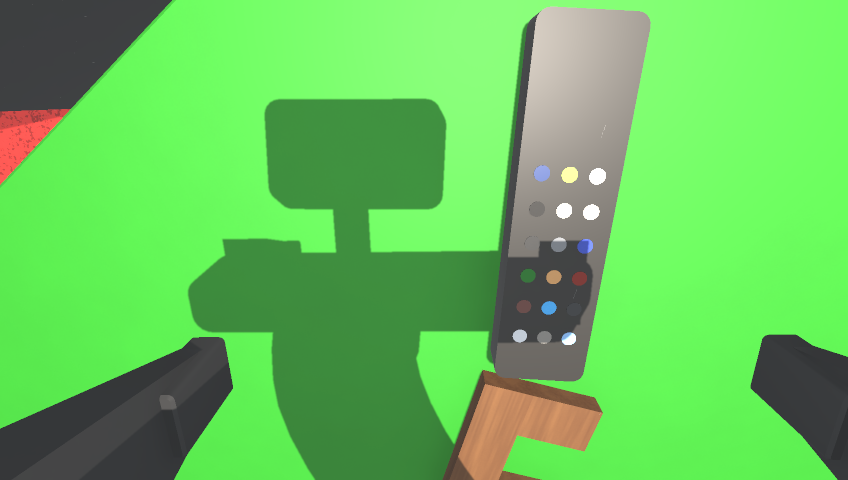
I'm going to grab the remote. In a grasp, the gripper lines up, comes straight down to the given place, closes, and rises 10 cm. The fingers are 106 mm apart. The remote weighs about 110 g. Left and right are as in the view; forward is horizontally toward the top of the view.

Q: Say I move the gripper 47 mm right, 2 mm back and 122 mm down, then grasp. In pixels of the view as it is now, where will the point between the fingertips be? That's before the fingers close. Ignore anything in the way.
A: [558, 214]

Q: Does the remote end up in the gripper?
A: Yes

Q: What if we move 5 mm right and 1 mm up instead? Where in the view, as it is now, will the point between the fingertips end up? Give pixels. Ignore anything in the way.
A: [510, 365]

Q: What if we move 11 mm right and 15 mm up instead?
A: [561, 413]
